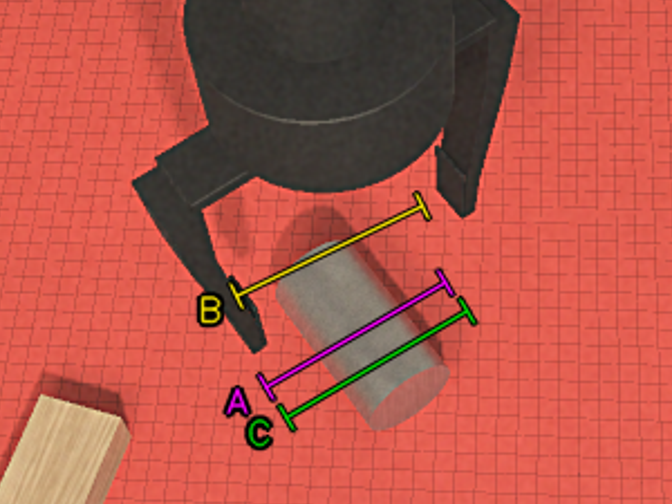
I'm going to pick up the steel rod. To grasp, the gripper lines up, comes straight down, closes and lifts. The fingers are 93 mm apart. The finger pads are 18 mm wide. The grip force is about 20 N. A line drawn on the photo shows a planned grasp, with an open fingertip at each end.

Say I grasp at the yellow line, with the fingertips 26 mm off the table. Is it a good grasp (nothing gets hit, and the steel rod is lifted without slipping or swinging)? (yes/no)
no
